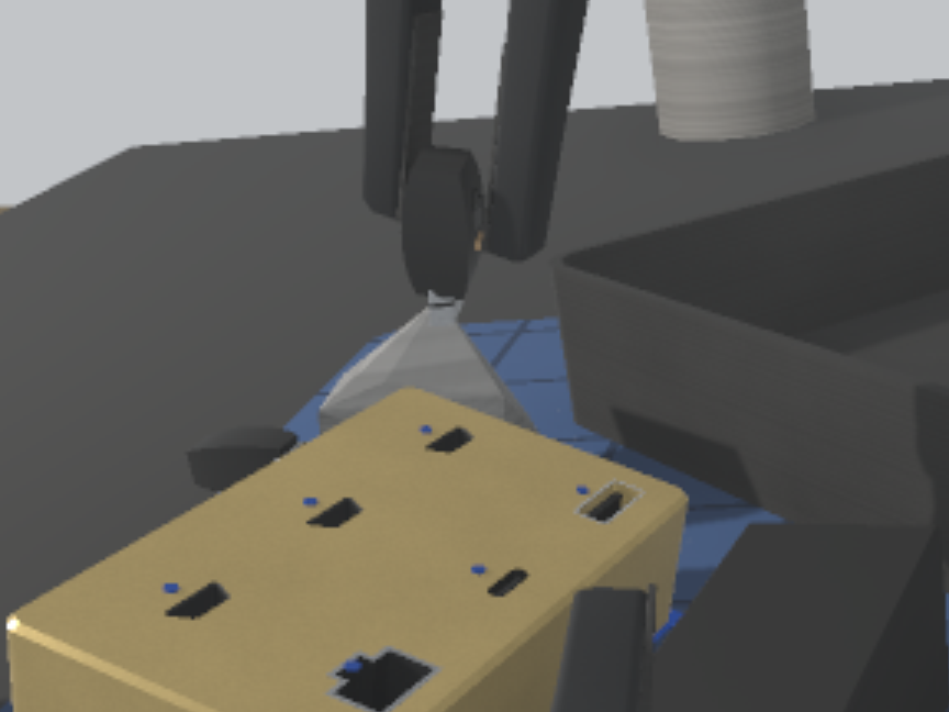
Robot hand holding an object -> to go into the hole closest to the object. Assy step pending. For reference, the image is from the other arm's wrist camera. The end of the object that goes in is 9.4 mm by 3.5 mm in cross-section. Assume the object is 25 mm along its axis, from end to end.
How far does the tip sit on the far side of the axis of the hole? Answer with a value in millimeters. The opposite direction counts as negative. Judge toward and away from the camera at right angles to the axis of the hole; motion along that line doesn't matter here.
+1.5

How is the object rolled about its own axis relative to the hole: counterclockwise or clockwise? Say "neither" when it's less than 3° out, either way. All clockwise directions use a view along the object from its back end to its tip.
Counterclockwise

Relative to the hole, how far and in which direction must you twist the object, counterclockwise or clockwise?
Twist it 21° clockwise.

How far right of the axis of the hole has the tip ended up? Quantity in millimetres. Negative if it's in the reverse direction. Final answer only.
-2.2

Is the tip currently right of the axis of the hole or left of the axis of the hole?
Left

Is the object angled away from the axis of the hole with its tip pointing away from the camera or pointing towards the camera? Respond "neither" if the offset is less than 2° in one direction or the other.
Away

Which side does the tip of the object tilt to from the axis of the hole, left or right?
Right

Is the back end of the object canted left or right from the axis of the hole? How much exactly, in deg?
Left, 6°

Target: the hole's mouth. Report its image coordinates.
(452, 441)

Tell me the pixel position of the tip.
(447, 313)

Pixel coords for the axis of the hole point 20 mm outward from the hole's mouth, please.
(461, 326)

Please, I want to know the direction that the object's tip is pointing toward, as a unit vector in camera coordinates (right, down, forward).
[-0.09, 0.76, 0.64]

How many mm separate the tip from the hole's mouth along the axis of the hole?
21.3 mm

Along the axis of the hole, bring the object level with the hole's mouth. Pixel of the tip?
(438, 435)
